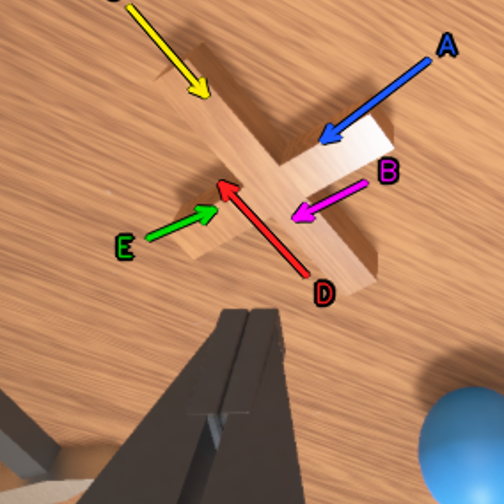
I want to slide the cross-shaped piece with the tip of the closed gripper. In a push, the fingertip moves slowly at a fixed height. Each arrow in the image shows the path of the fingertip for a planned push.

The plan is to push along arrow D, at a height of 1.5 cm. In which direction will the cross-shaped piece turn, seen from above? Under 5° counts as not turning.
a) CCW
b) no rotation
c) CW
c
